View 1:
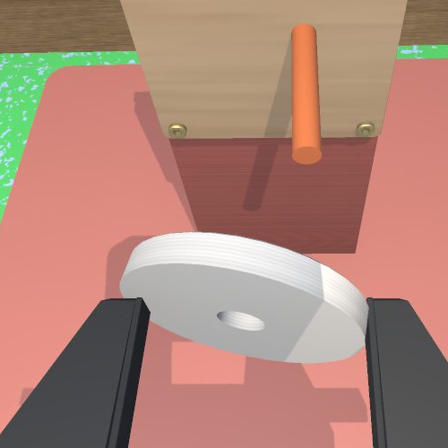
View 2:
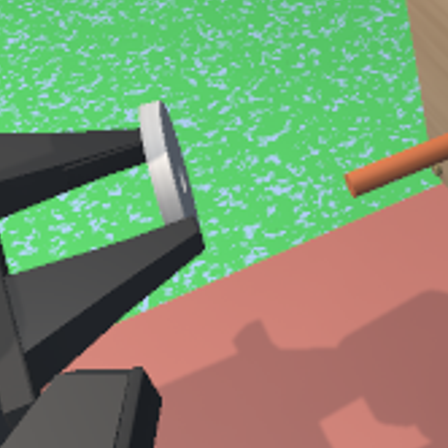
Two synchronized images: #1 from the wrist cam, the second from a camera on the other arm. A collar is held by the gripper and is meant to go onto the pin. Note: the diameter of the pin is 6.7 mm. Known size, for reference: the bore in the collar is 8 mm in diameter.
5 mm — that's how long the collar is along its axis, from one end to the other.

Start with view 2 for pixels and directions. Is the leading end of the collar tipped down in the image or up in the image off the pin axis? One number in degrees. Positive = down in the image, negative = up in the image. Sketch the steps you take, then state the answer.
Leading end at (182,177)
10 mm back along its center line: (141,188)
If it were straight, that would be at (142,192)
The difference has a component of 4.8 px up in the image
At about 4.1 px/mm, that's 4.8 / 4.1 = 1.2 mm
Its back end leans asin(1.2 / 10) = 7° that way, so its leading end points down in the image
=> 7
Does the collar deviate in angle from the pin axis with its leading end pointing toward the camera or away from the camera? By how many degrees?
toward, 10°
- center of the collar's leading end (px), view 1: (248,291)
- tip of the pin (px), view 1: (307,155)
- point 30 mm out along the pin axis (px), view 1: (310,279)
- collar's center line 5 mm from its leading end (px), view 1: (241,320)
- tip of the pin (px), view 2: (349,186)
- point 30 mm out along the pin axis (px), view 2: (240,230)
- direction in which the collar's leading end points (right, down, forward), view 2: [0.95, -0.25, 0.18]
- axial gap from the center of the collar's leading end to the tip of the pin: 38.4 mm
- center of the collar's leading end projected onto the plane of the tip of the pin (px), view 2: (325,122)
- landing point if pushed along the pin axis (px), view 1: (256,114)
